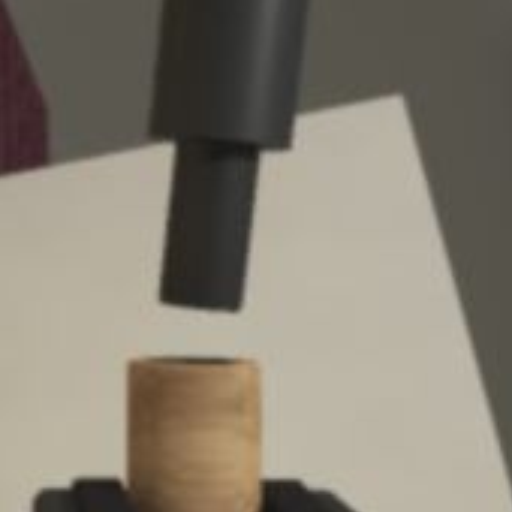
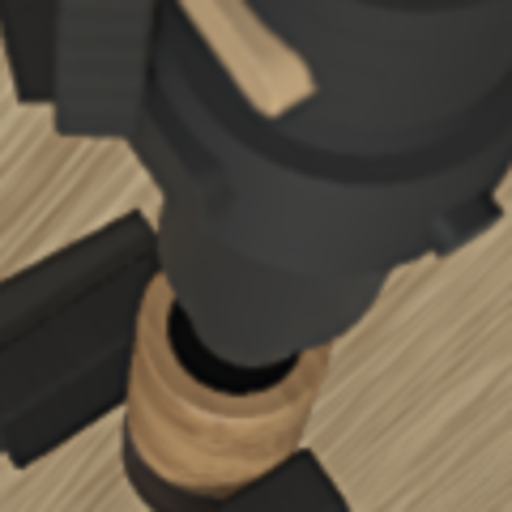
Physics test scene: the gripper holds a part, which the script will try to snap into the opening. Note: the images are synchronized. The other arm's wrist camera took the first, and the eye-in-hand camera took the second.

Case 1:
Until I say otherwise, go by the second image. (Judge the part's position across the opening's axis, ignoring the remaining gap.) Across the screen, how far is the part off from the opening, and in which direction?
0.7 mm to the right

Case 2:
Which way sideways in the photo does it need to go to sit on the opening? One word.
left

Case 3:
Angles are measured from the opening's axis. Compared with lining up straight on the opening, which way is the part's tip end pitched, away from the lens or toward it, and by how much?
Away from the lens, 6°
